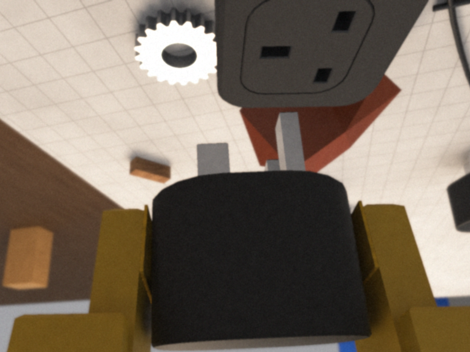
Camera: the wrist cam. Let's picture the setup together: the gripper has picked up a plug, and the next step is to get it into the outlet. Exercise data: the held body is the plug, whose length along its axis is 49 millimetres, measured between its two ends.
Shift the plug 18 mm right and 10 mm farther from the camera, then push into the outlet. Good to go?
Yes. It's already straight, so go ahead.
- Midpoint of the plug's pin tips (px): [241, 145]
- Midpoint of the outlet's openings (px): [300, 52]
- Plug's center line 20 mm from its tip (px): [247, 217]
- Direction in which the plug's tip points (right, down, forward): [-0.04, -0.94, 0.34]
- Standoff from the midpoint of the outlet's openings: 34 mm
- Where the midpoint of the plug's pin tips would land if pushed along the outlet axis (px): [236, 38]
